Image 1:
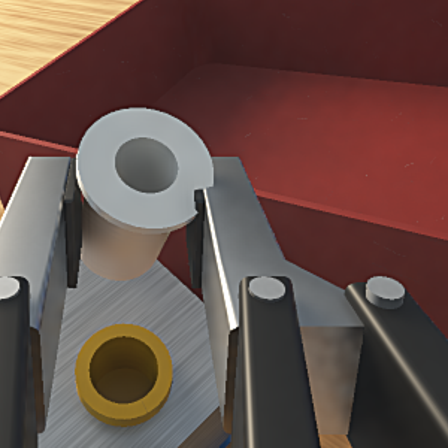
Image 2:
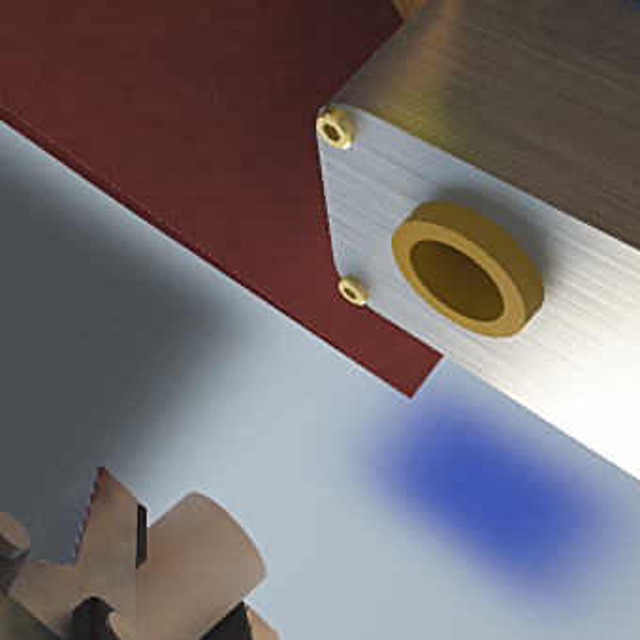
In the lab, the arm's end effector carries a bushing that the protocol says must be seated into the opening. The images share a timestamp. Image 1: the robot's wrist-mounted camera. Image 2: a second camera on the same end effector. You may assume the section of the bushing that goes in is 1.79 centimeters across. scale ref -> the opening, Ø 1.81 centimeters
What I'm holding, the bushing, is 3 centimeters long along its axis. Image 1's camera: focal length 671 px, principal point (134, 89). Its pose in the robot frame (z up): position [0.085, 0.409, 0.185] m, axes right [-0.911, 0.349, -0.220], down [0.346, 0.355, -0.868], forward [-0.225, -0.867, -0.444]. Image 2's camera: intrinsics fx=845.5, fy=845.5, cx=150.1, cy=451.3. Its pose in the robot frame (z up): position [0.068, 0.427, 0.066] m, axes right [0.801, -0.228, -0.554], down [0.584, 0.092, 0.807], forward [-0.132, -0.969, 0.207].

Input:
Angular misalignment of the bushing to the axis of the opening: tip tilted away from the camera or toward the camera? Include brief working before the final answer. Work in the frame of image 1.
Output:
Tip at (117, 239)
20 mm back along its center line: (135, 192)
If it were straight, that would be at (115, 175)
The difference has a component of 15.2 px toward the camera
At about 4.13 px/mm, that's 15.2 / 4.13 = 3.7 mm
Its rear end leans asin(3.7 / 20) = 11° that way, so its tip points away from the camera
Answer: Away
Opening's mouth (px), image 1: (123, 368)
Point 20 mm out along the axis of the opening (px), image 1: (122, 329)
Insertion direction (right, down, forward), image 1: [0.00, 0.75, 0.66]
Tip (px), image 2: (225, 536)
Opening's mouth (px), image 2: (455, 281)
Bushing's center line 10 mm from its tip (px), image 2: (178, 577)
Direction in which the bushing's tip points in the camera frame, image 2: [0.74, -0.60, 0.31]
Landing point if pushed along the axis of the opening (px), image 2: (455, 285)
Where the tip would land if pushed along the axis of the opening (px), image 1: (121, 366)
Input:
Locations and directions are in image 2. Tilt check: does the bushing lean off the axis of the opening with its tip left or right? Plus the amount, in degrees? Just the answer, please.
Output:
6° right
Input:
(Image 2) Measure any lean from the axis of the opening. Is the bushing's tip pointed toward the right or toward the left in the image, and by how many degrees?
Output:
Toward the right, 6°
